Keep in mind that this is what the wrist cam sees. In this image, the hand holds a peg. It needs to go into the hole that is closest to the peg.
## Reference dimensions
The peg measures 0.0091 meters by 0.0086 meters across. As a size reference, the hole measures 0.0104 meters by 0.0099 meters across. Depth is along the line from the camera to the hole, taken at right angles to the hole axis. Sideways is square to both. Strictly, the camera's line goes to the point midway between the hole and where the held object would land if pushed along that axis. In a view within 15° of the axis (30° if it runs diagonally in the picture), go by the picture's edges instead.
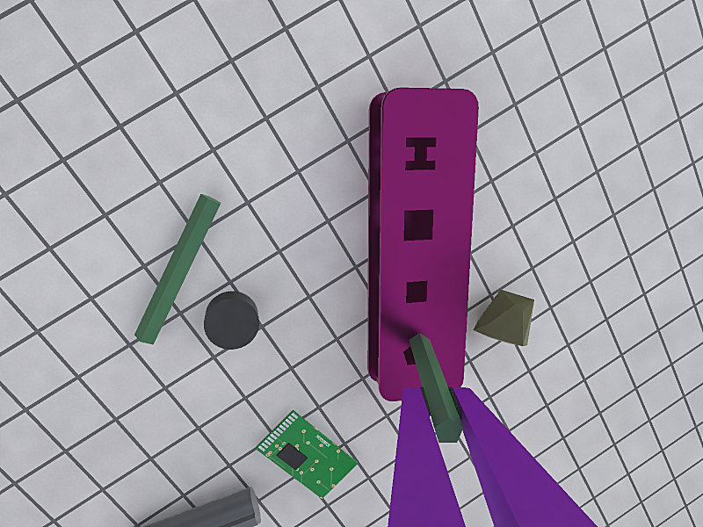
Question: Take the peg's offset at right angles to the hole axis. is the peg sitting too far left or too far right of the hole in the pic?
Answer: too far right
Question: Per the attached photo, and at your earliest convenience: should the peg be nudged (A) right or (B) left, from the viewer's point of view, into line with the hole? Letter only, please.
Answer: B
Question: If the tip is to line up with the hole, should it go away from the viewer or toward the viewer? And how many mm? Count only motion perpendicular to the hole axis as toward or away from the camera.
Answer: away, 4.9 mm
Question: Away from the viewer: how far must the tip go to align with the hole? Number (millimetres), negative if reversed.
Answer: 4.9
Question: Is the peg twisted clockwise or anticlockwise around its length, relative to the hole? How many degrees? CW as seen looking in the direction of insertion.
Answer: 0.0°
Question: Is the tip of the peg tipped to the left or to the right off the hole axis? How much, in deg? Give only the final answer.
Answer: right, 10.4°
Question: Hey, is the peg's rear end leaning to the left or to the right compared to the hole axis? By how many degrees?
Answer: left, 10.4°
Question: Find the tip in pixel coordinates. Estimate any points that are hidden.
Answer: (419, 343)
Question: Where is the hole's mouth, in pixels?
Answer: (414, 354)
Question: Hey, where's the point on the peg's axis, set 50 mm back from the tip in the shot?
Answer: (439, 404)
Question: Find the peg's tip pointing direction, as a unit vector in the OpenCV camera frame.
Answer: [-0.01, -0.26, 0.97]
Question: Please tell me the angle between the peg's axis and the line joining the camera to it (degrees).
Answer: 25.4°
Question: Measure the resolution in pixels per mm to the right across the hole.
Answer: 2.3
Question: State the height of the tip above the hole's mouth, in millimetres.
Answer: 3.4 mm
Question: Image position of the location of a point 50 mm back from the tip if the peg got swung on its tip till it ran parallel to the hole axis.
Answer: (470, 399)
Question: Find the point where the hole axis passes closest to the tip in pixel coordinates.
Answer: (417, 357)
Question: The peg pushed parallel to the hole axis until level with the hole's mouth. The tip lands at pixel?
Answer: (416, 340)
